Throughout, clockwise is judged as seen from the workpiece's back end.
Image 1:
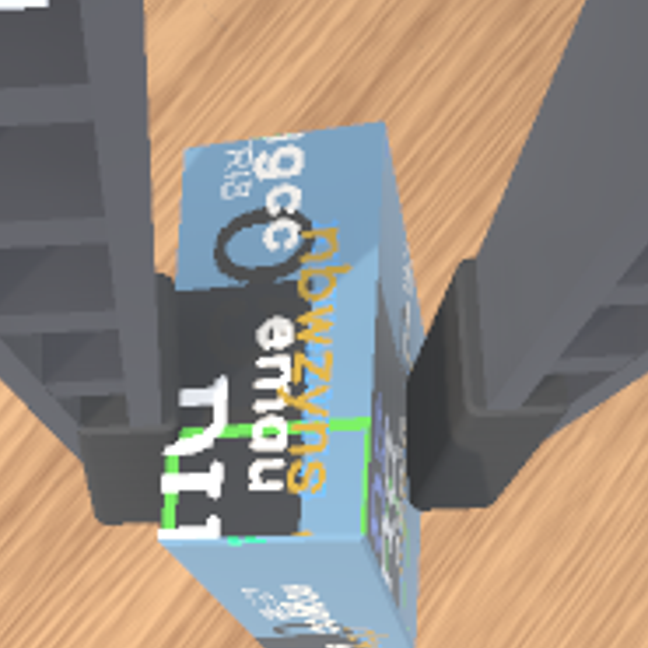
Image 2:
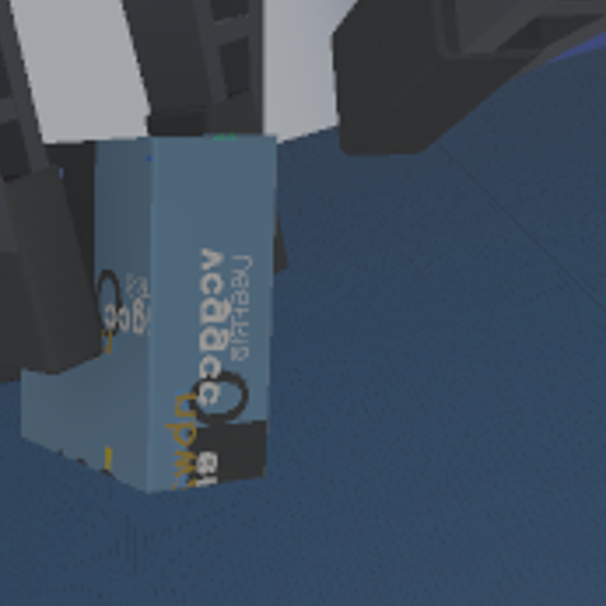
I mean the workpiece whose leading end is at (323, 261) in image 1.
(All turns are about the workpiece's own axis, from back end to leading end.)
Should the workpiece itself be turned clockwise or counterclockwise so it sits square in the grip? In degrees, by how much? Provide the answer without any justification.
16.3° clockwise
